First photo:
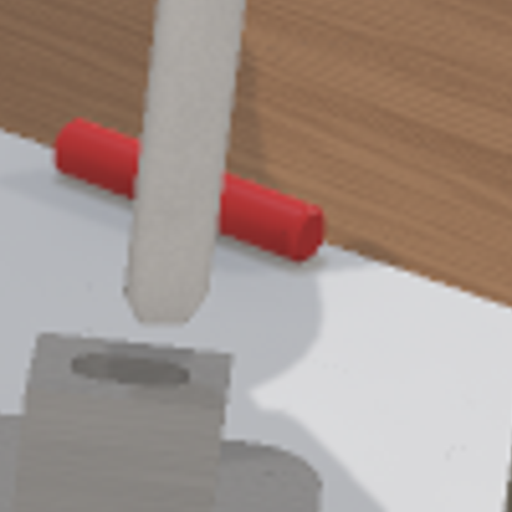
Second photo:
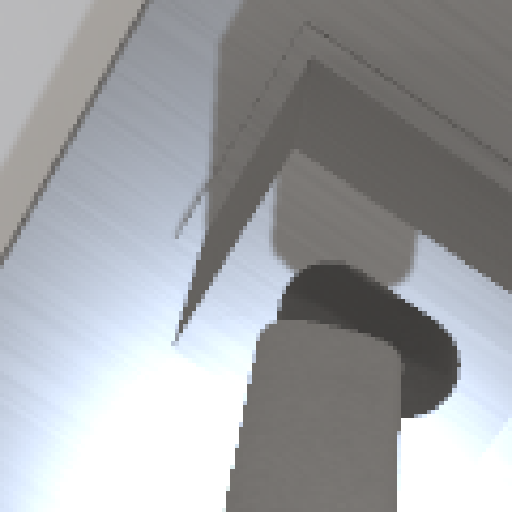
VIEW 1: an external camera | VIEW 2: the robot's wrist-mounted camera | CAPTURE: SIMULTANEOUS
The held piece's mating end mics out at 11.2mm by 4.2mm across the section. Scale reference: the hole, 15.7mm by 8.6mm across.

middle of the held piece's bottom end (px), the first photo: (162, 321)
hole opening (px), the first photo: (130, 370)
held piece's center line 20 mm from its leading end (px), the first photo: (180, 176)
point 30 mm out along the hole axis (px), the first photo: (155, 153)
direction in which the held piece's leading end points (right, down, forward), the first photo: [-0.04, 0.86, 0.51]
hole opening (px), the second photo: (369, 340)
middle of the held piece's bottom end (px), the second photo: (331, 342)
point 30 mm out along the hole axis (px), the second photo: (361, 462)
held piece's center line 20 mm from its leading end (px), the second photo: (321, 423)
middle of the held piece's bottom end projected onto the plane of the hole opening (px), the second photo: (334, 315)
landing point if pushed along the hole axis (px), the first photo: (156, 374)
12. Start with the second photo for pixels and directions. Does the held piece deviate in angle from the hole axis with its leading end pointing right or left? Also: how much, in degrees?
0 deg
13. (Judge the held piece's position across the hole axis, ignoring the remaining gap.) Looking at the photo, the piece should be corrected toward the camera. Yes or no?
No
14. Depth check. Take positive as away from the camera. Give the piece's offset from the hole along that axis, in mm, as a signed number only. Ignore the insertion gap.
-2
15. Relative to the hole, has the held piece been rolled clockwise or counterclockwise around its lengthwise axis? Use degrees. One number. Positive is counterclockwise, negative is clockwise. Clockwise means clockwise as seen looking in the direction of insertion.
+21
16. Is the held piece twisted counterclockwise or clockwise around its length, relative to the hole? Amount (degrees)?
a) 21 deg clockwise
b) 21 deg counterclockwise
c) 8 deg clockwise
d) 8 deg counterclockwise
b
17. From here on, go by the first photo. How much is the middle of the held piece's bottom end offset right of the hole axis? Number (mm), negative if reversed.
+3
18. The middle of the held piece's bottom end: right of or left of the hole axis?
right
